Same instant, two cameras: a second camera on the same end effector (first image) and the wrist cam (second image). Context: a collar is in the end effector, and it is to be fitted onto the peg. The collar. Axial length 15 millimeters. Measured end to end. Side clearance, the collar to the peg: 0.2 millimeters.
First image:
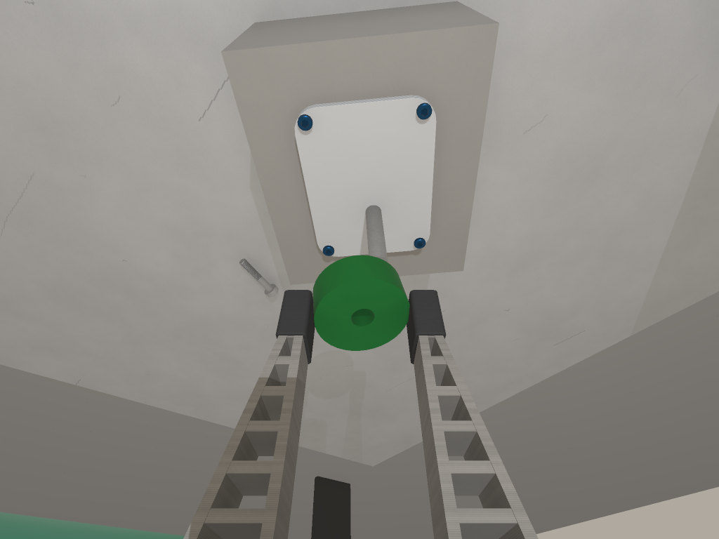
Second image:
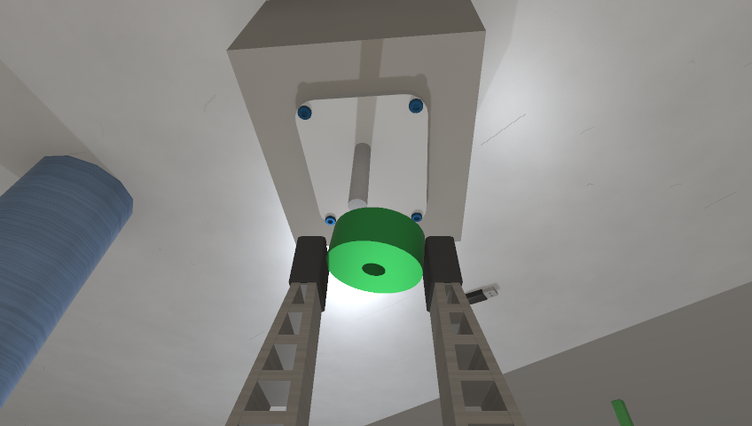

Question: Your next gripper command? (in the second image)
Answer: Tilt the collar's tail end 6° to the right and 6° nearer to the camera, pivoting on its leading end. Move the collar 0.0094 m to the left and 0.0006 m further from the camera. Then slide it straight on.
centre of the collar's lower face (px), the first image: (357, 291)
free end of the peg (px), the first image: (378, 263)
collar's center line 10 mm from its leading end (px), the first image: (361, 308)
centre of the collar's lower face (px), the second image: (379, 236)
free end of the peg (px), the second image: (357, 206)
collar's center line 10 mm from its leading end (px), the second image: (375, 258)
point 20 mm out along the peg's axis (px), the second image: (354, 242)
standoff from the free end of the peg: 0.0167 m
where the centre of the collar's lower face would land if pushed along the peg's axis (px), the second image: (380, 206)
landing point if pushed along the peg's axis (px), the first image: (356, 264)
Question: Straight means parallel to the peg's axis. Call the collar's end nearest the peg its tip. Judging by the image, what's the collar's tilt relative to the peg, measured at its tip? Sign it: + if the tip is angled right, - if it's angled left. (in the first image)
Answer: -7°
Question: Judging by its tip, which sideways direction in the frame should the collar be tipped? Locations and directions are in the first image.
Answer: Right
